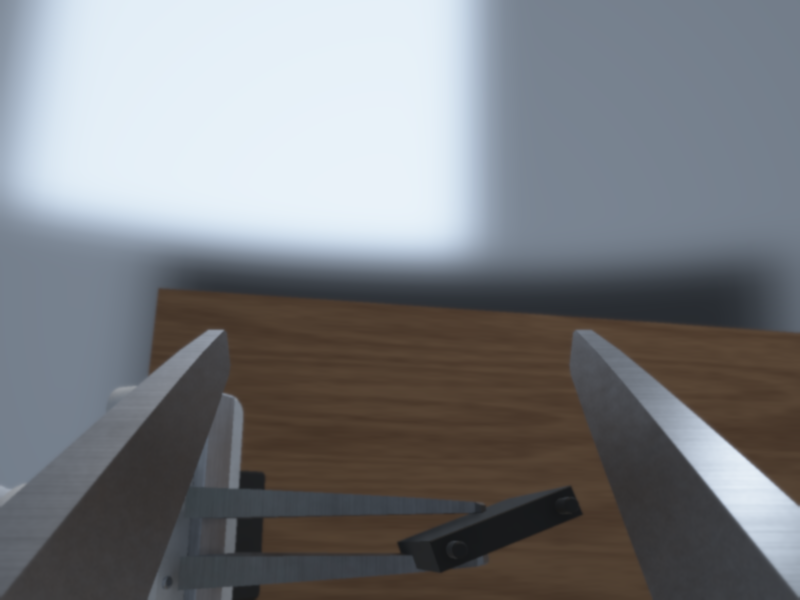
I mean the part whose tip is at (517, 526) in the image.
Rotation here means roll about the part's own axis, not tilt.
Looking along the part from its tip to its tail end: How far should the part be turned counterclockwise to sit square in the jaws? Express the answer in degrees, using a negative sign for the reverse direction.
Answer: -18.9
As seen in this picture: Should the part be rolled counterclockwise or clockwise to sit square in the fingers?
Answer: Clockwise
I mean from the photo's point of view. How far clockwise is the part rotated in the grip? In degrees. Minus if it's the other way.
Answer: -18.9
